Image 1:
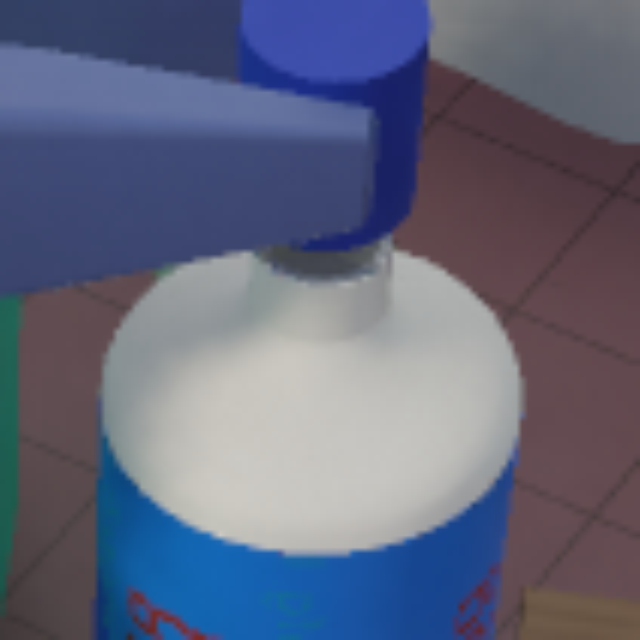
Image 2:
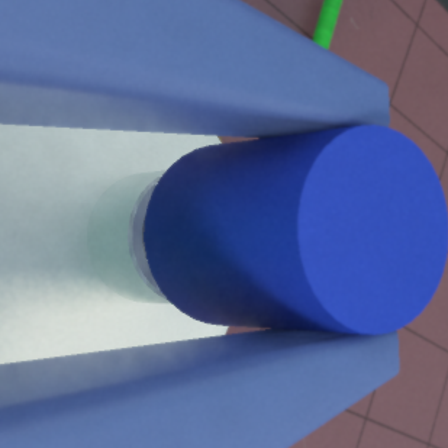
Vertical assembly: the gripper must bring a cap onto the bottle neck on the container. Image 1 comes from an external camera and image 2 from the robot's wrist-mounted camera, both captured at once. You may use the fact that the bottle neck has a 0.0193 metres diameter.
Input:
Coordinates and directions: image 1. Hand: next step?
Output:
It's lined up and straight, so guide it straight on.
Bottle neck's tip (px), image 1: [323, 237]
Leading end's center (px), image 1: [323, 191]
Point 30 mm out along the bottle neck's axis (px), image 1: [336, 60]
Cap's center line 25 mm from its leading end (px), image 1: [333, 42]
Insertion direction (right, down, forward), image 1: [0.02, 0.55, 0.83]
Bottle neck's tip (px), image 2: [194, 236]
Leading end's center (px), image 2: [227, 234]
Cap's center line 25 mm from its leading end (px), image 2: [358, 230]
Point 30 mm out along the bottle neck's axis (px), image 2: [344, 230]
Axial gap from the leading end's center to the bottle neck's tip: 8 mm
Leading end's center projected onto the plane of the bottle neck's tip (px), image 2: [191, 236]
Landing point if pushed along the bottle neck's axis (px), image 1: [319, 236]
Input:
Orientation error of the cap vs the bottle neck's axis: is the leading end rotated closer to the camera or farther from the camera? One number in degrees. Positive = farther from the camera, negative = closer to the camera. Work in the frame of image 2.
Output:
0.2
